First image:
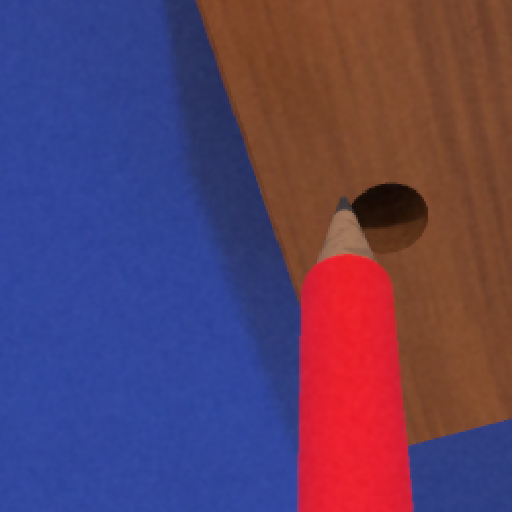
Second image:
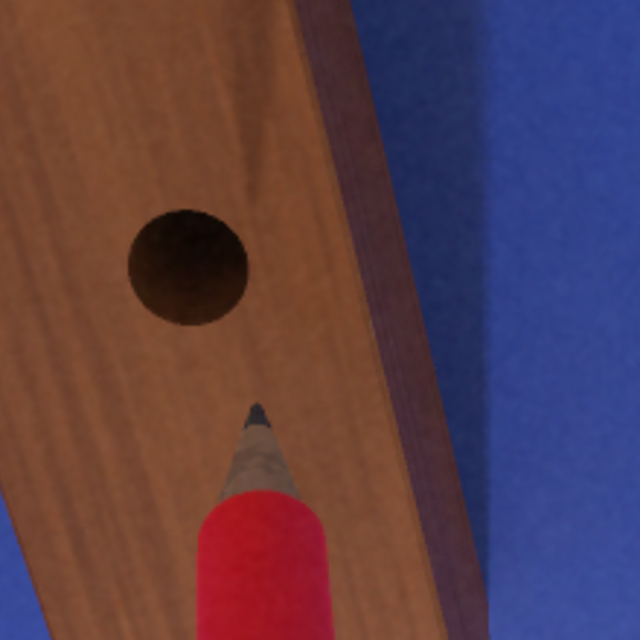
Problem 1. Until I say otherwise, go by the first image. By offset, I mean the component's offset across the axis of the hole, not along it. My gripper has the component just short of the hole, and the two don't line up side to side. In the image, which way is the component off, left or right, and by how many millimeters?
Left, 4 mm
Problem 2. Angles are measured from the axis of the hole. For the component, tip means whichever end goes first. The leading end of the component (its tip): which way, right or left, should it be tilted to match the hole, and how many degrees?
Left, 5°
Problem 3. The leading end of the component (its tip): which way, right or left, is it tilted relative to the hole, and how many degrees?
Right, 5°
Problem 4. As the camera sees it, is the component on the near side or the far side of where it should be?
the near side
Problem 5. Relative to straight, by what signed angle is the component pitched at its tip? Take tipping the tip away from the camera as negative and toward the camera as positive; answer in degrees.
-6°
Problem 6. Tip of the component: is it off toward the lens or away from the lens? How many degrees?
Away from the lens, 6°
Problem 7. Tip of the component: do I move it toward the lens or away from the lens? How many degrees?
Toward the lens, 6°
